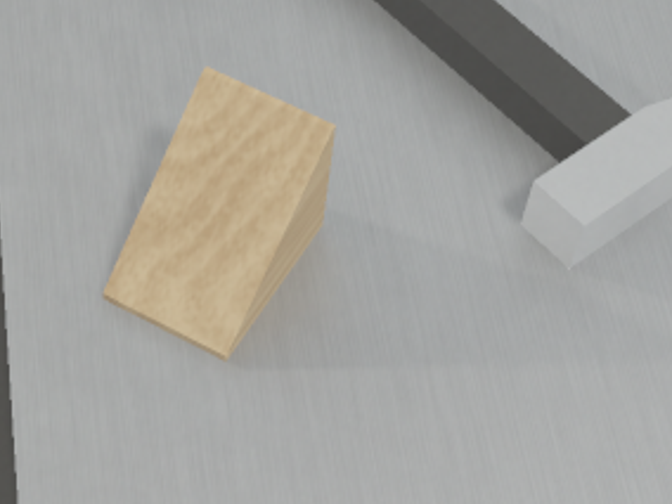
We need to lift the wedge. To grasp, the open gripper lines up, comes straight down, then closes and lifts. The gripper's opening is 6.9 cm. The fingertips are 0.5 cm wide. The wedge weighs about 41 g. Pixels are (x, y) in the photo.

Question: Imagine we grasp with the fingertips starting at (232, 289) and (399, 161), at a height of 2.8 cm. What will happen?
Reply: The fingers miss it, and close on air.
